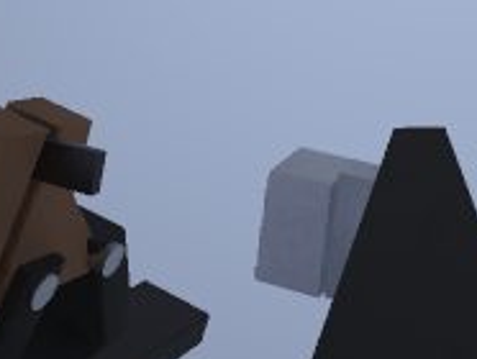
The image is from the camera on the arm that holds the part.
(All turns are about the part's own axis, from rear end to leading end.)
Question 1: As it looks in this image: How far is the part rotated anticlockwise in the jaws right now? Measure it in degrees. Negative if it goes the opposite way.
-22.8
